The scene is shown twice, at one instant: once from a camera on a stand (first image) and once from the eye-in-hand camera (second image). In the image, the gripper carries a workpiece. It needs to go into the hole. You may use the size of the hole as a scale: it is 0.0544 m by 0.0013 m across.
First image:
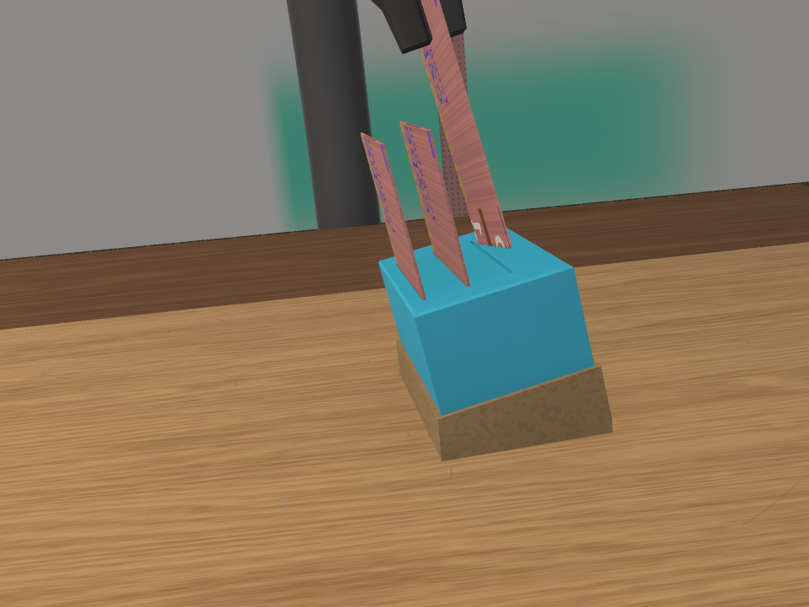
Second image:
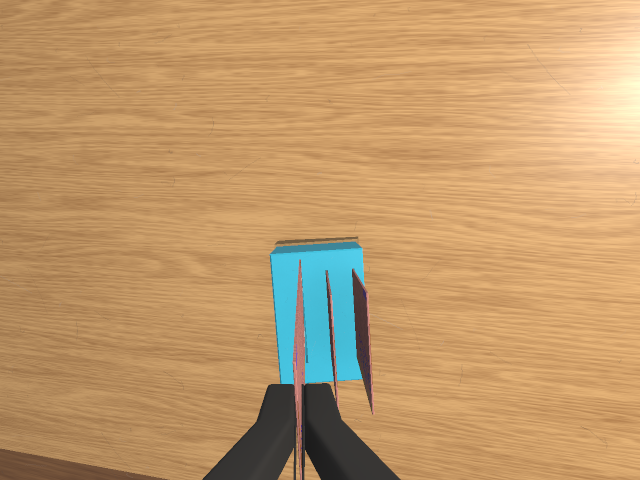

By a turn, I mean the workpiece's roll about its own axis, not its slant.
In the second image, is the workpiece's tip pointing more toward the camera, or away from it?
away
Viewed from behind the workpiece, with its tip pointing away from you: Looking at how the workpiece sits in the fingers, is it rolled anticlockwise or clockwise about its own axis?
anticlockwise
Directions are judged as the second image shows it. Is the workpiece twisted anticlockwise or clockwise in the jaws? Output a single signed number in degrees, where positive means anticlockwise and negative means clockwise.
+4
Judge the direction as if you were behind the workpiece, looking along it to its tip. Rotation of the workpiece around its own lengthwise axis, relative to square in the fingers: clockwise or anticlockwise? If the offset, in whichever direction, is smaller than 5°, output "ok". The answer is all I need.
ok
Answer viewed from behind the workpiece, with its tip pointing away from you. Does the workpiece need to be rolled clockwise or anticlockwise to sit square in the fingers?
clockwise
